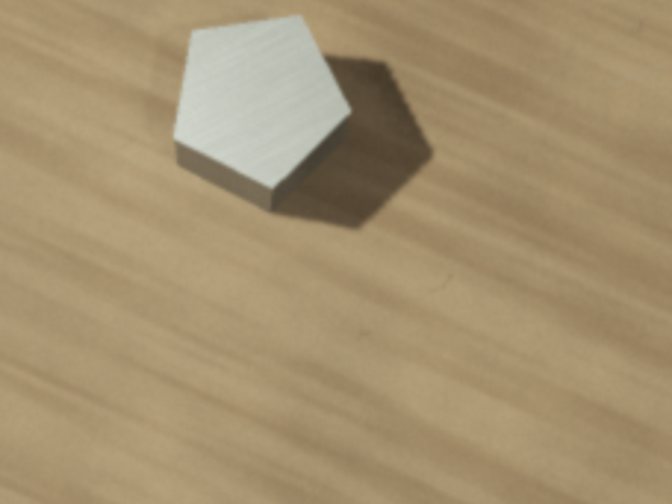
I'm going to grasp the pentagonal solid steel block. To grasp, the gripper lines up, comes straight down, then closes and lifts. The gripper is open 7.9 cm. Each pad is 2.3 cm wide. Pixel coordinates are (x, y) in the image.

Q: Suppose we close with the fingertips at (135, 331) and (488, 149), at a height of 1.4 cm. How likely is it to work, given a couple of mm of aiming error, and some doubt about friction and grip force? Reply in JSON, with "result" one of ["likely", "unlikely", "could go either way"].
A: {"result": "unlikely"}
